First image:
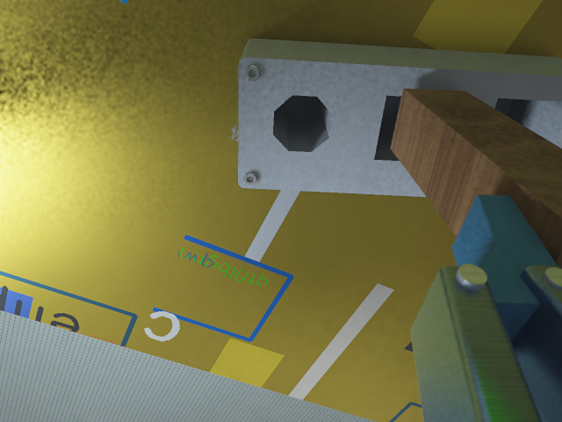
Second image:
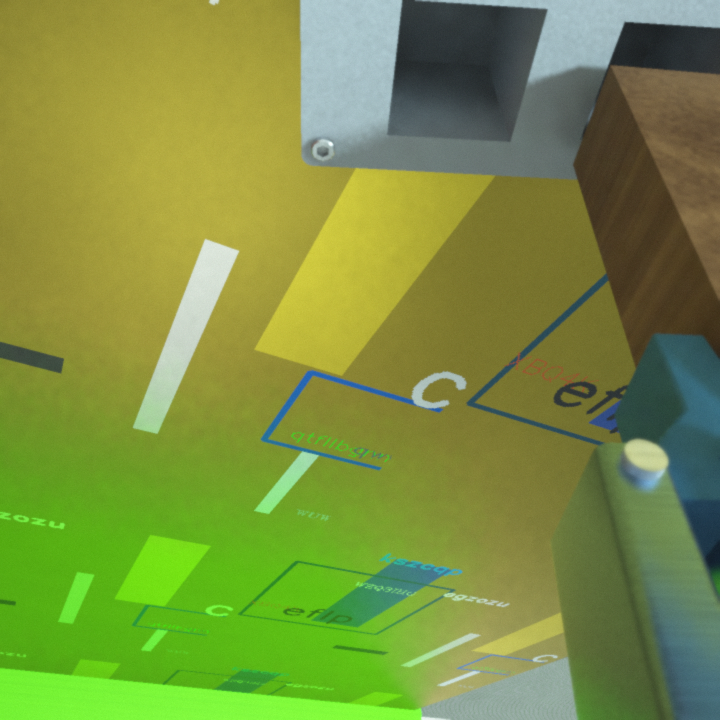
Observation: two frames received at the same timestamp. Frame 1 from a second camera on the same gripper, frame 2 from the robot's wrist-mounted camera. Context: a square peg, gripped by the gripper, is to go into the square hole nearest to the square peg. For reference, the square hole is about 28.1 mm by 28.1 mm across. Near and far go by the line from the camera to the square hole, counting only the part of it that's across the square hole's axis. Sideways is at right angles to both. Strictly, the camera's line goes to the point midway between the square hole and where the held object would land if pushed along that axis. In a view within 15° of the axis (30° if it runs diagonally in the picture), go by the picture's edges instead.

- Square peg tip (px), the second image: (642, 122)
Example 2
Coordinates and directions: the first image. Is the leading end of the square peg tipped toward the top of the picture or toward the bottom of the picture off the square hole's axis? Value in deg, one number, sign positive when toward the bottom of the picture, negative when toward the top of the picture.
0
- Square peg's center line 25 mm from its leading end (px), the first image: (452, 144)
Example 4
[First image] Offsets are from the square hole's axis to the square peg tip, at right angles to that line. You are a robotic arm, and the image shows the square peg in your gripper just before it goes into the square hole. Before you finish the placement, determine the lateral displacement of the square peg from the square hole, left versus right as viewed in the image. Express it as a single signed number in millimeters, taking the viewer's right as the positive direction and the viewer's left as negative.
+3 mm
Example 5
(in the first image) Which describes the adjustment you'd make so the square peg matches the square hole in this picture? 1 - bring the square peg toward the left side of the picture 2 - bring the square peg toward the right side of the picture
1
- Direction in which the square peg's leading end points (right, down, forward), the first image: [-0.06, -0.52, 0.85]
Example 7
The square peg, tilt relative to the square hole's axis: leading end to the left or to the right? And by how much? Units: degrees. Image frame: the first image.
3 deg left
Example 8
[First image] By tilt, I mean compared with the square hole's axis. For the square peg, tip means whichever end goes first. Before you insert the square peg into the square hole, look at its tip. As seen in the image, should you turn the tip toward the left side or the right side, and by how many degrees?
The right side, 3 degrees
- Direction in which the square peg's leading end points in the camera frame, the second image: [0.06, -0.77, 0.64]
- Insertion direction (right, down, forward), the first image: [-0.01, -0.52, 0.86]
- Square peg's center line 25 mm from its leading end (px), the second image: (671, 184)
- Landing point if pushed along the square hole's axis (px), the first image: (422, 117)
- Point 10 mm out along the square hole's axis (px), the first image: (420, 139)
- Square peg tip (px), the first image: (426, 120)
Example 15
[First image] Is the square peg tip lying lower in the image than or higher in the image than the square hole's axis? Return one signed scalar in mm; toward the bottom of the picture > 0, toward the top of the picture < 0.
-6
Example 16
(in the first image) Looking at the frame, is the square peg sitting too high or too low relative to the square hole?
Too high
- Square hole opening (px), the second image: (659, 88)
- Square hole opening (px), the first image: (412, 130)
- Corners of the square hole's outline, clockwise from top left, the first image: (386, 95), (455, 99), (437, 163), (374, 159)
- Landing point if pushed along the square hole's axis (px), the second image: (636, 112)
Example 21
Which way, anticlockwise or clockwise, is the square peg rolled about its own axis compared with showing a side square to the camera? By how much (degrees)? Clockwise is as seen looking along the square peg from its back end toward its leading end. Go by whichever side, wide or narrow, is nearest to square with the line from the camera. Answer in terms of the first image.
35 deg anticlockwise
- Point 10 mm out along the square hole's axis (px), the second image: (673, 110)
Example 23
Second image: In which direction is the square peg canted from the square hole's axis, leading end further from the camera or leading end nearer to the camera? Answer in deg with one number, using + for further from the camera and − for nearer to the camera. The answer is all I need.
2
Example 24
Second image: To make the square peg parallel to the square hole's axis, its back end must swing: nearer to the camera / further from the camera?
Further
